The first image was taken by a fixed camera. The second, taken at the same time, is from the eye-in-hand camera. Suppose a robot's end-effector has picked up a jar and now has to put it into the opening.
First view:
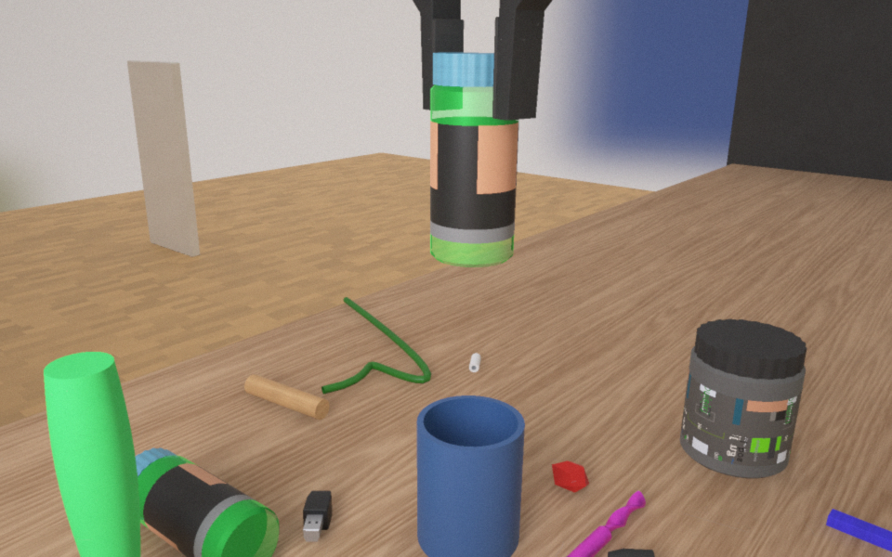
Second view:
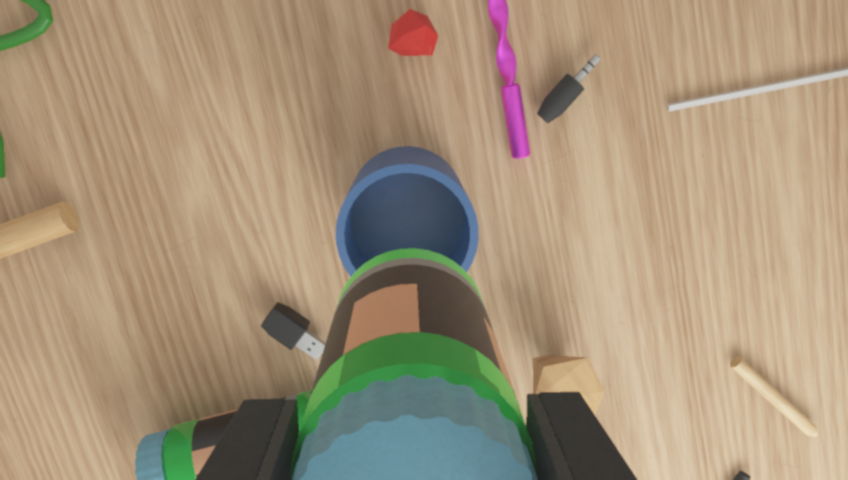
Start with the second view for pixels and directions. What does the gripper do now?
It's lined up and straight, so slide it straight in.
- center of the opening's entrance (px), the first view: (470, 421)
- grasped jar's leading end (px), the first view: (471, 256)
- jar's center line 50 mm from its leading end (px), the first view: (474, 141)
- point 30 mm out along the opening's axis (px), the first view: (471, 364)
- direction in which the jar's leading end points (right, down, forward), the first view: [-0.01, 0.95, 0.32]
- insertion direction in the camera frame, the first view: [-0.01, 0.95, 0.32]
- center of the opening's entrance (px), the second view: (407, 235)
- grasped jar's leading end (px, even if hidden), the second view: (410, 318)
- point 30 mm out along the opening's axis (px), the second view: (407, 256)
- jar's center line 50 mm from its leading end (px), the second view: (412, 412)
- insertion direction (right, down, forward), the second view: [-0.02, -0.23, 0.97]
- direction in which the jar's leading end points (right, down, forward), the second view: [-0.03, -0.23, 0.97]
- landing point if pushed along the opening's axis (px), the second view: (409, 241)
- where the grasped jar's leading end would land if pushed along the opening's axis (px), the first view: (468, 422)
